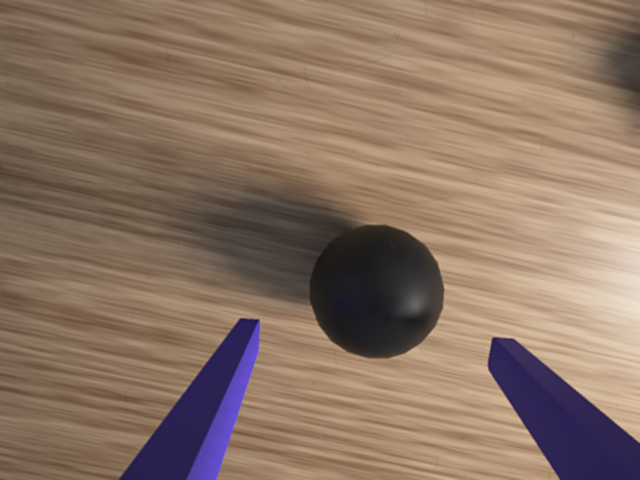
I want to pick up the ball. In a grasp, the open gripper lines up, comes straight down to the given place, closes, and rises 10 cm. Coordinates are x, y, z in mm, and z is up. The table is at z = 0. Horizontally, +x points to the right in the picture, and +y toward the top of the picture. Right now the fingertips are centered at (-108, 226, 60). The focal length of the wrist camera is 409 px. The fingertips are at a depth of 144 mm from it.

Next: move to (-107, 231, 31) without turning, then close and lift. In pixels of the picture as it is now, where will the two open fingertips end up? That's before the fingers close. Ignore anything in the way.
(272, 293) and (466, 308)

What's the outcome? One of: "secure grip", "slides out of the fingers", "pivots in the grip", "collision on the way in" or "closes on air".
secure grip
